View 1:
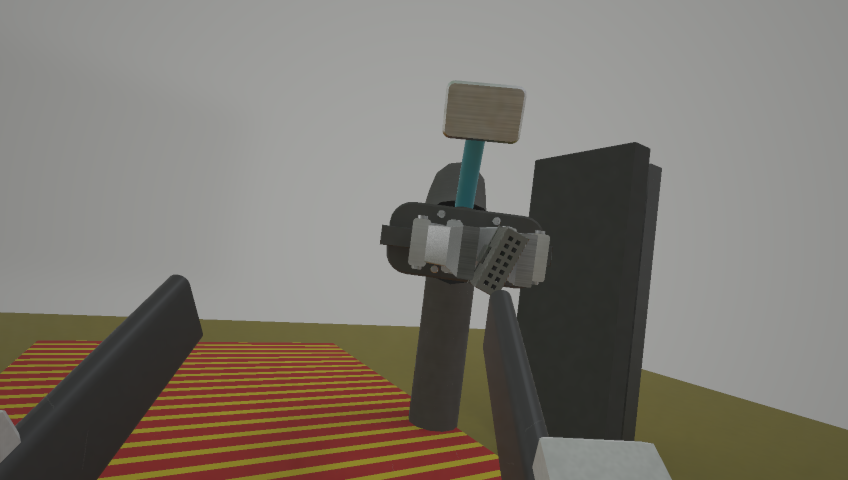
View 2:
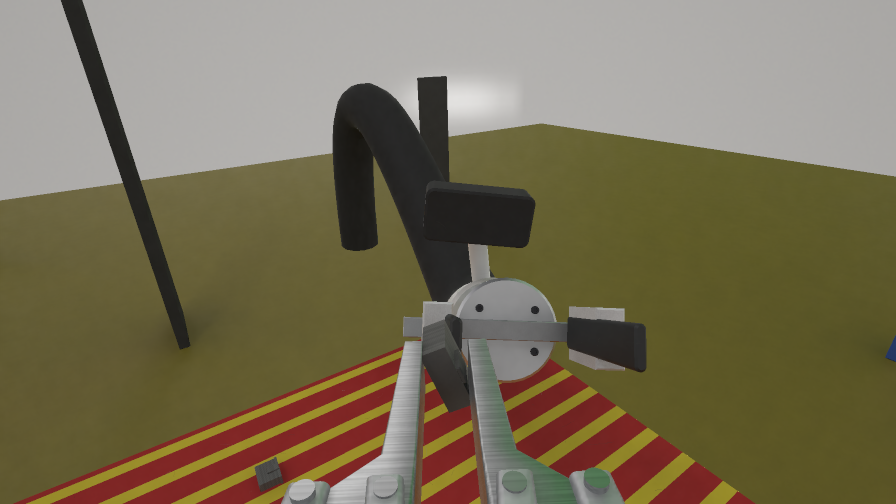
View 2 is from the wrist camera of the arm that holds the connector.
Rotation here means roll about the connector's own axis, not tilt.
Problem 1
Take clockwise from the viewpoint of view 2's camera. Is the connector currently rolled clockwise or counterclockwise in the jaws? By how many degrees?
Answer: counterclockwise, 21°
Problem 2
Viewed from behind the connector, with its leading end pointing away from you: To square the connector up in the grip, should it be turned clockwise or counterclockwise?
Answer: clockwise
